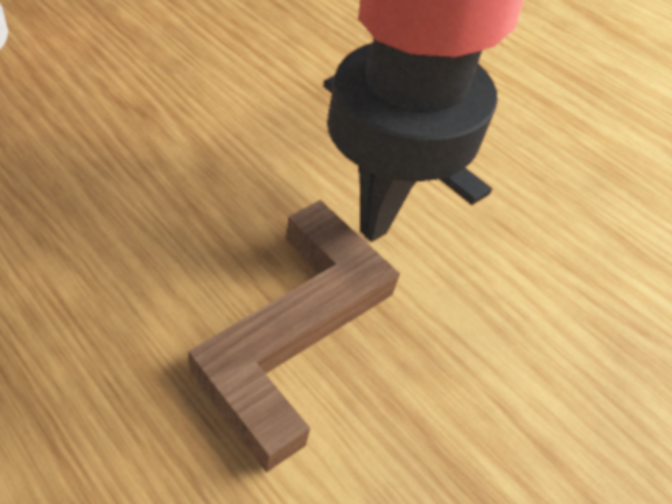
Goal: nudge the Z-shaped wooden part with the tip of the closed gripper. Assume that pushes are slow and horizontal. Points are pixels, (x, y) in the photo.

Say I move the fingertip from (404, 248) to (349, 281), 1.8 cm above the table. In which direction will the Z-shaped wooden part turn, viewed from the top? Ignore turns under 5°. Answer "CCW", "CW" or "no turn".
no turn
